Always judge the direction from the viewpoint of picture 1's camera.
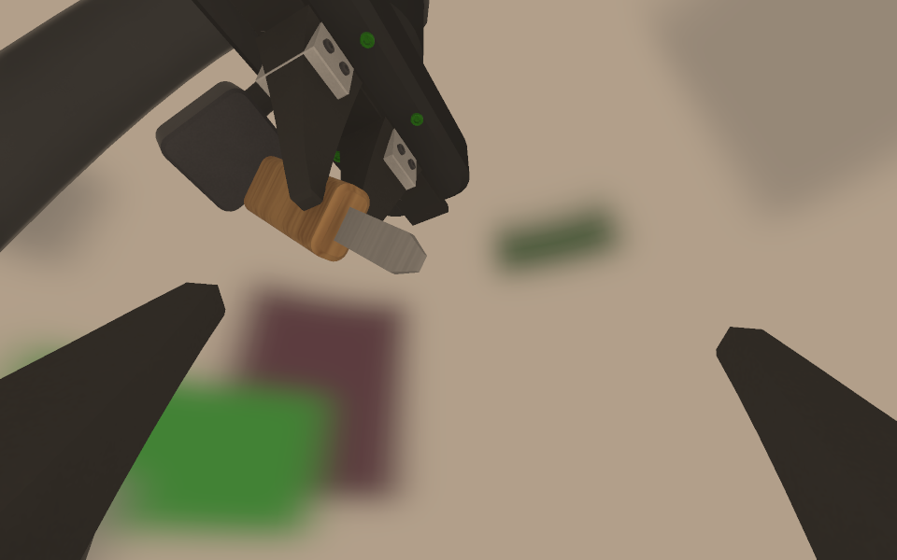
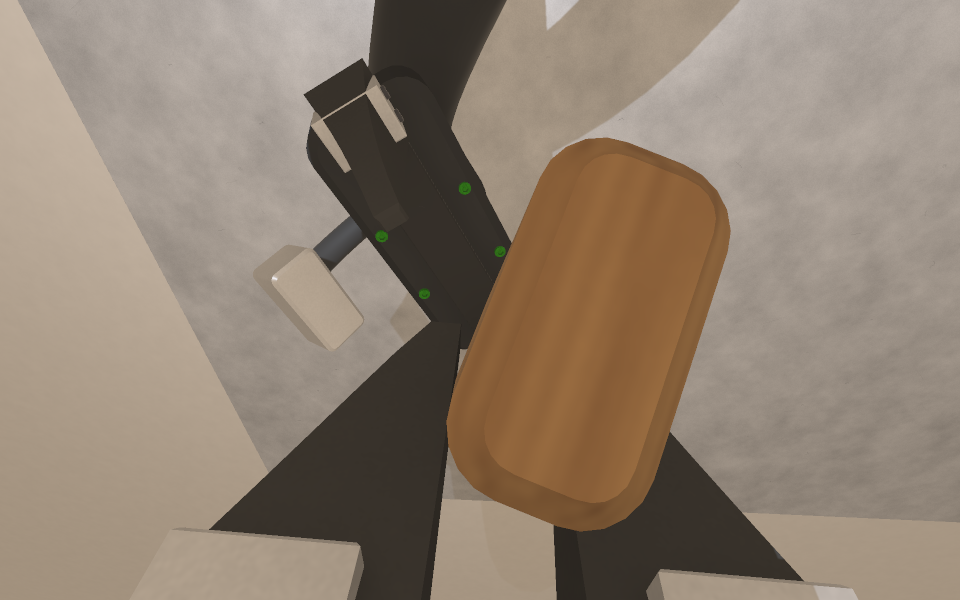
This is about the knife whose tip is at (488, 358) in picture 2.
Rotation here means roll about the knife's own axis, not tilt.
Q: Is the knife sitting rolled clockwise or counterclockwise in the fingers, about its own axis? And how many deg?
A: counterclockwise, 17.1°
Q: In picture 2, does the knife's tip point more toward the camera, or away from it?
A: away
